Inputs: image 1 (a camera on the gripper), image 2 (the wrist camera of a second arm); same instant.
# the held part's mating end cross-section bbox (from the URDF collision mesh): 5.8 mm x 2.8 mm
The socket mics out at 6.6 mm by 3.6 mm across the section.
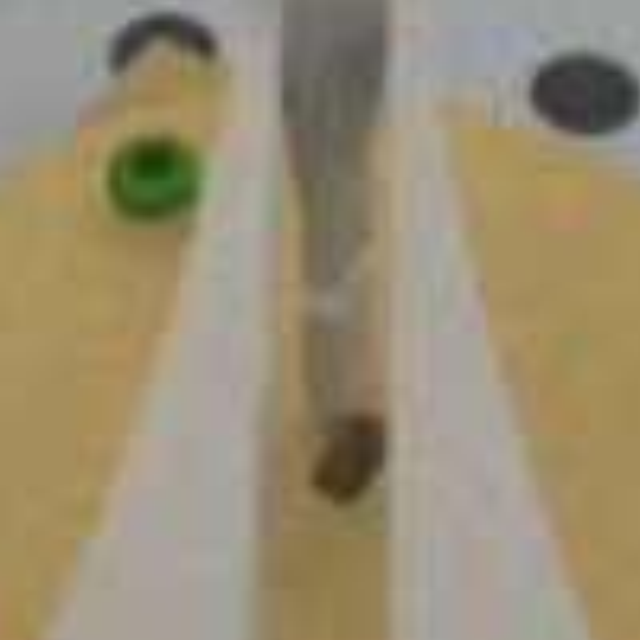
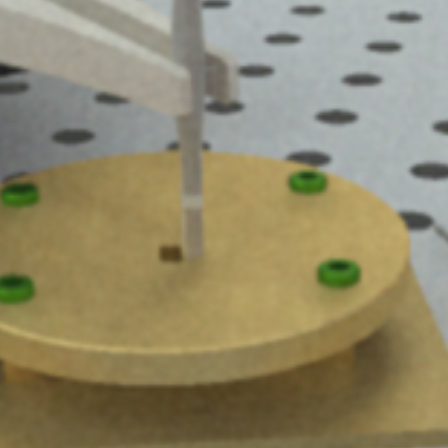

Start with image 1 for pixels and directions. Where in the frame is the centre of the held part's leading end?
[338, 378]
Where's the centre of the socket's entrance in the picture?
[354, 457]
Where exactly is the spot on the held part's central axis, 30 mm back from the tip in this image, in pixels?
[335, 11]
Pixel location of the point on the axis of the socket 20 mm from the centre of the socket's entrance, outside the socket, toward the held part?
[353, 216]
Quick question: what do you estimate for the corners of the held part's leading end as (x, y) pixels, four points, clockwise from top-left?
[342, 337], [378, 354], [333, 420], [296, 401]
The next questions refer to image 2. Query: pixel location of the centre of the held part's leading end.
[193, 251]
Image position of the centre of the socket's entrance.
[170, 253]
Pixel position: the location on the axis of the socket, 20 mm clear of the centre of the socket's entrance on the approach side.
[166, 130]
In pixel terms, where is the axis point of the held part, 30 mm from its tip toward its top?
[188, 58]
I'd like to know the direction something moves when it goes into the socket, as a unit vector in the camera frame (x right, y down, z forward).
[0.01, 0.86, 0.52]
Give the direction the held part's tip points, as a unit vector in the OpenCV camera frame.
[0.01, 0.86, 0.52]
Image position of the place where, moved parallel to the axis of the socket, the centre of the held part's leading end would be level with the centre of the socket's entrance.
[193, 261]
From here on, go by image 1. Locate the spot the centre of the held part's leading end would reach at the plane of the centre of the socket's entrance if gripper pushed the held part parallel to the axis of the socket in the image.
[338, 397]
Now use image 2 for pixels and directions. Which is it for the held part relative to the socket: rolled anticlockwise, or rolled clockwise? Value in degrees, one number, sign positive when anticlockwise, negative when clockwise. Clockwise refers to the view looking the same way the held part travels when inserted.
1
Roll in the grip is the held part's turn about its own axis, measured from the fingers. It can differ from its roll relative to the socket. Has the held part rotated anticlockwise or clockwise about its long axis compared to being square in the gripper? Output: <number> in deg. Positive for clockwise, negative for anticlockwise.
30
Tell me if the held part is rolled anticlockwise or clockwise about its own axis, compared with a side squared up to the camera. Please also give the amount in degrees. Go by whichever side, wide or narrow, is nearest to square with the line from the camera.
Can't tell exactly from this view: somewhere between 18° clockwise and 18° anticlockwise. A closer look or another angle would help.
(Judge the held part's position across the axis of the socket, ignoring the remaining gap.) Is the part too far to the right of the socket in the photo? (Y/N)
Y
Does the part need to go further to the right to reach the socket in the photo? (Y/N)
N
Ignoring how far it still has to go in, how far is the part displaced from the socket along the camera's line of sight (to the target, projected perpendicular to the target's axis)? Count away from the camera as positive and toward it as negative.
-3 mm
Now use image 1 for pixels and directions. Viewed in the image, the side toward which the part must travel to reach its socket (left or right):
Right
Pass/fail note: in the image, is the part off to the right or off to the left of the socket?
Off to the left
